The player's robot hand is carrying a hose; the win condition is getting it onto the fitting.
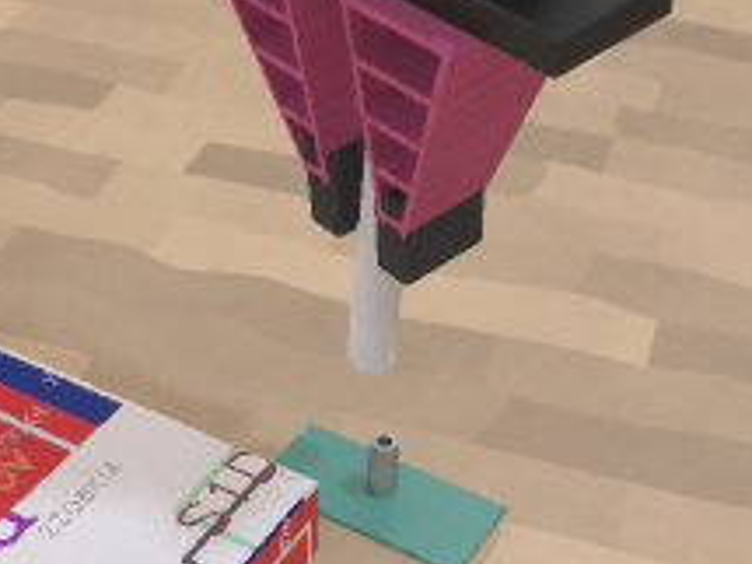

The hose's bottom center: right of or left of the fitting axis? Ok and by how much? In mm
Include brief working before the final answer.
Bottom at (370, 358), fitting at (384, 441)
Gap along the axis ≈ 16.8 mm
Pushed straight on, it lands at (367, 417)
Its miss has a component of 17.9 px left
Scale that way ≈ 4.33 px/mm
Offset = 17.9 / 4.33 = 4.1 mm
So: 4.1 mm left
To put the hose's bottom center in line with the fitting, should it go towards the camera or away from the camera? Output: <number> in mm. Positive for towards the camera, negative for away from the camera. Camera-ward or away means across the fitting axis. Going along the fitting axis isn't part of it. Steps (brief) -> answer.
Bottom at (370, 358), fitting at (384, 441)
Gap along the axis ≈ 16.8 mm
Pushed straight on, it lands at (367, 417)
Its miss has a component of 23.8 px away from the camera
Scale that way ≈ 2.93 px/mm
Offset = 23.8 / 2.93 = 8.1 mm
So: 8.1
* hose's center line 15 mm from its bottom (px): (376, 303)
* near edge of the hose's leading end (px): (369, 374)
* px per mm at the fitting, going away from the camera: 3.0
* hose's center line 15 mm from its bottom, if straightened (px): (373, 300)
